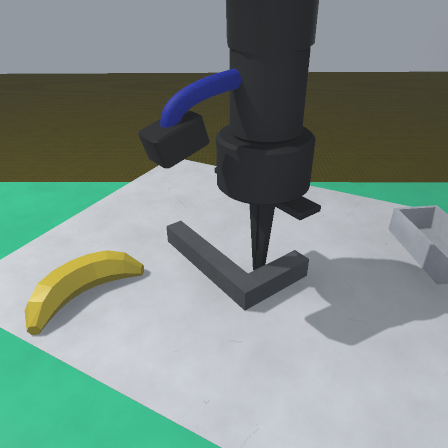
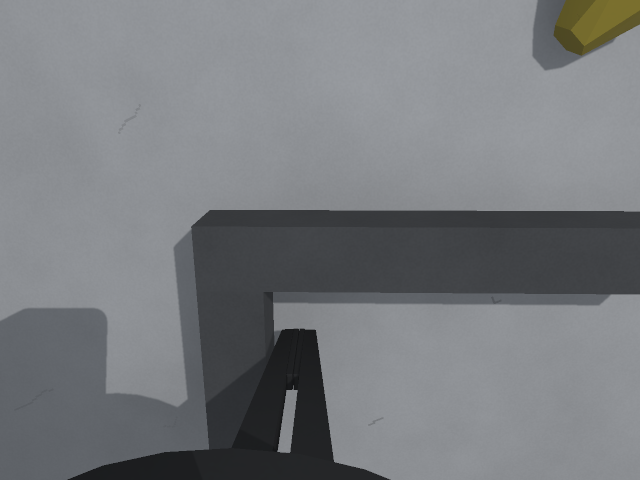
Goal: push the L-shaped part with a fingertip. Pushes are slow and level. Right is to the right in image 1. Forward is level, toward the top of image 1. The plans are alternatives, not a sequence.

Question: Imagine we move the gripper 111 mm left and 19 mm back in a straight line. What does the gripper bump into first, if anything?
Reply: The L-shaped part

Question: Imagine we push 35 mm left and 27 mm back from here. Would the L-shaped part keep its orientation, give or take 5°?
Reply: No
